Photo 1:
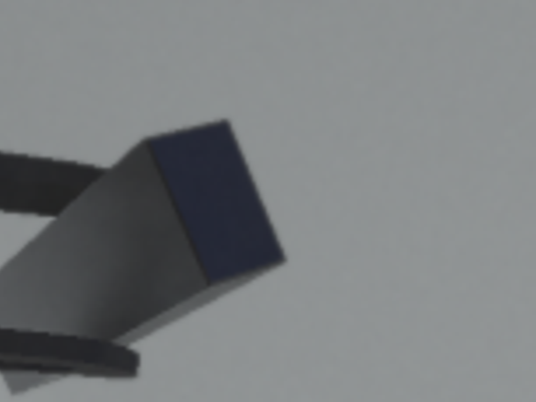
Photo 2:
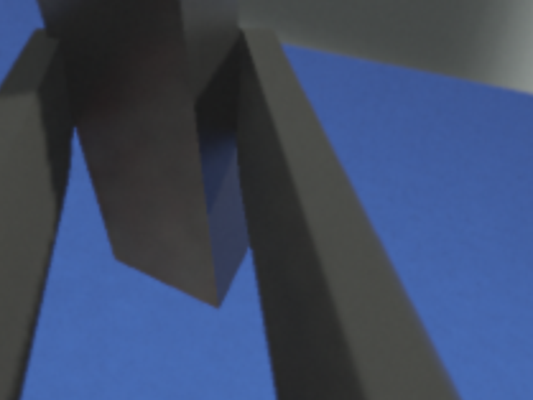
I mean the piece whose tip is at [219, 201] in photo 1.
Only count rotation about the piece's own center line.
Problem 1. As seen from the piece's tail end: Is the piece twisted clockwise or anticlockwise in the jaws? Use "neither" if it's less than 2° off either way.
Clockwise

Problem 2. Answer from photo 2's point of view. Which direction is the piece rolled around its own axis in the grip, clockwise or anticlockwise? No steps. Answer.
Clockwise

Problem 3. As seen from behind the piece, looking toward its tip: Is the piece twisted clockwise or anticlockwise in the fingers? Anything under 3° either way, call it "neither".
Clockwise

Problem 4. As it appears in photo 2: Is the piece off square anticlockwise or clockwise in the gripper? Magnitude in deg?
Clockwise, 28°
